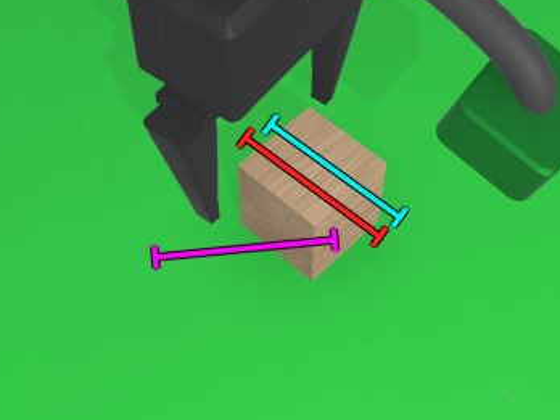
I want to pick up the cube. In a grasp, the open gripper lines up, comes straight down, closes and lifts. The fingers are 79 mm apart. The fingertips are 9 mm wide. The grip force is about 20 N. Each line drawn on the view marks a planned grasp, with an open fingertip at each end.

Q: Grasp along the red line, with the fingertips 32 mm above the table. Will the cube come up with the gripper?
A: Yes.
